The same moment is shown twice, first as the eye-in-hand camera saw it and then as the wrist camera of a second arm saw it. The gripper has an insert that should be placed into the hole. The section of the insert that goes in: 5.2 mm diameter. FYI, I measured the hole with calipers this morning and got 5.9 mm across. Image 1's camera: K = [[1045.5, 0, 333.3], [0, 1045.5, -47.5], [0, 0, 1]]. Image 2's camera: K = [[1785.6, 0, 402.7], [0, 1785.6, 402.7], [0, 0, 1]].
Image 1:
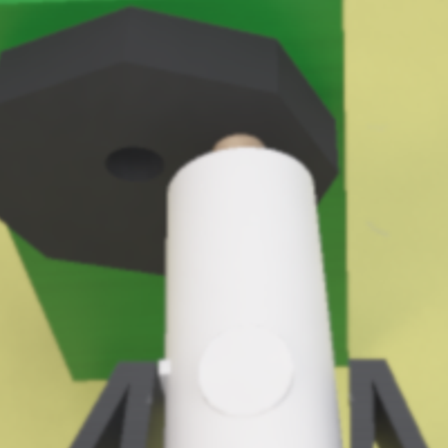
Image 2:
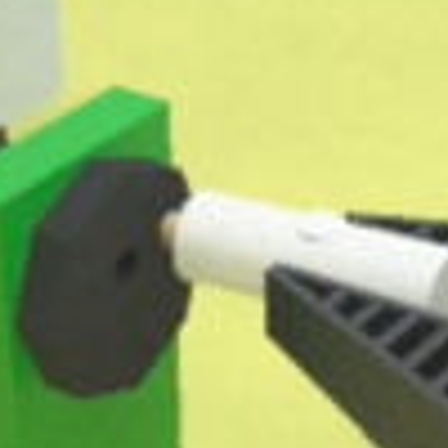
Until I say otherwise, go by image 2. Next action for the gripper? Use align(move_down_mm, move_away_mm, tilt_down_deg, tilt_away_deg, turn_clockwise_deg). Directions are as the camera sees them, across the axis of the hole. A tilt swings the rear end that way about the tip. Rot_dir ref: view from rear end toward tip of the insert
align(7.6, -7.4, 4, -1, 0)

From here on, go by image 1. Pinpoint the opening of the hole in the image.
[135, 164]

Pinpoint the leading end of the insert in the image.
[238, 151]

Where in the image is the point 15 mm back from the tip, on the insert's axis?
[246, 288]

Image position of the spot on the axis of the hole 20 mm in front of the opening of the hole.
[114, 360]

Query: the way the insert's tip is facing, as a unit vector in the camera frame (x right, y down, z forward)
[-0.11, -0.65, 0.75]

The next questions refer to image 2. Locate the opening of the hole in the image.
[126, 268]

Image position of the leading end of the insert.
[169, 229]

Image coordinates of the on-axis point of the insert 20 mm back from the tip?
[285, 257]

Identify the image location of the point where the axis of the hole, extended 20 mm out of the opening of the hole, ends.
[239, 307]

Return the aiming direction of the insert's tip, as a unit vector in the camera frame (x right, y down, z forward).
[-0.90, -0.25, 0.36]

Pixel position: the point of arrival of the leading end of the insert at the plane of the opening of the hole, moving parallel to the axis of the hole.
[167, 228]

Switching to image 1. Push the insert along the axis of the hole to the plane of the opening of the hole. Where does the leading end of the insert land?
[239, 148]

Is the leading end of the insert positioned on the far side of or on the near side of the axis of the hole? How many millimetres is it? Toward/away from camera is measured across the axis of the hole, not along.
near side, 3 mm

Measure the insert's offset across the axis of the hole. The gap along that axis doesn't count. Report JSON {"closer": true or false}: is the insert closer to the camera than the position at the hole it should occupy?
{"closer": true}

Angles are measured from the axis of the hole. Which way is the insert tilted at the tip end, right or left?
Left
